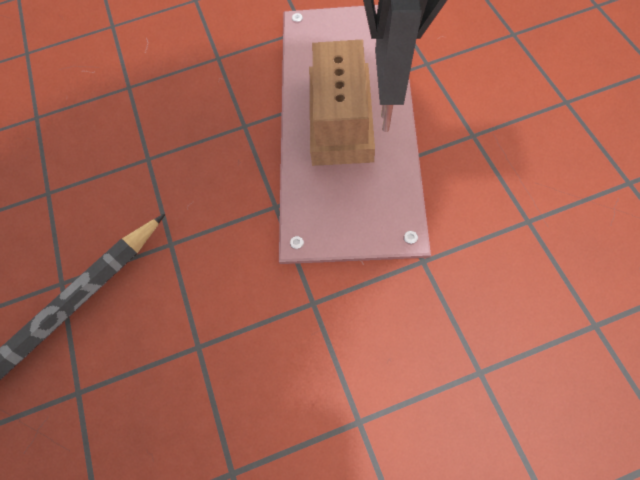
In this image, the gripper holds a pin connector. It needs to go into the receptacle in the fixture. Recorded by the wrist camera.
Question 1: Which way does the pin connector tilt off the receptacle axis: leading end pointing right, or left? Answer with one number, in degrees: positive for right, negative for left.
-3.6
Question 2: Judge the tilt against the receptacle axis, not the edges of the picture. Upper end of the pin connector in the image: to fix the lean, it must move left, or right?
left
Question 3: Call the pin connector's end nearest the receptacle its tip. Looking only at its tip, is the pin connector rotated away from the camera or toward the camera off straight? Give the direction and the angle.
Toward the camera, 6.3°
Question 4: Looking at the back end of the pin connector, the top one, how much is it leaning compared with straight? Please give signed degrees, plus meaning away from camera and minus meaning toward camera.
+6.3°
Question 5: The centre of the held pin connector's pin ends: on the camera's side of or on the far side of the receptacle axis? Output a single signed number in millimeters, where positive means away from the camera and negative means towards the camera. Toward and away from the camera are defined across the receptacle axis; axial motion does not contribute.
-14.6
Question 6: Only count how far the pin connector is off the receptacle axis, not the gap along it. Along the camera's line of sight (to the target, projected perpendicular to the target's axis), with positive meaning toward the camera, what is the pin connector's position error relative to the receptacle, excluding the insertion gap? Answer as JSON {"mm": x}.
{"mm": 14.6}
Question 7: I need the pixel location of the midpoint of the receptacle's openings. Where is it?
[339, 77]
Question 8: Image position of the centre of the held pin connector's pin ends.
[383, 109]
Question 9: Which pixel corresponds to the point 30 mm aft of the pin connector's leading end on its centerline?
[398, 10]
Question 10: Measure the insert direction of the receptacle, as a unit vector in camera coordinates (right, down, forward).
[0.07, 0.41, 0.91]
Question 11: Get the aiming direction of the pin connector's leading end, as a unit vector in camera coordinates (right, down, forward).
[0.00, 0.51, 0.86]
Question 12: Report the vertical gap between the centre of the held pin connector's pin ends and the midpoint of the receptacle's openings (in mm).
2.7 mm
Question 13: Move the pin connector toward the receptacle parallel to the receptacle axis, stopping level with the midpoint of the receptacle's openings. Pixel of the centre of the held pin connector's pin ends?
[383, 116]
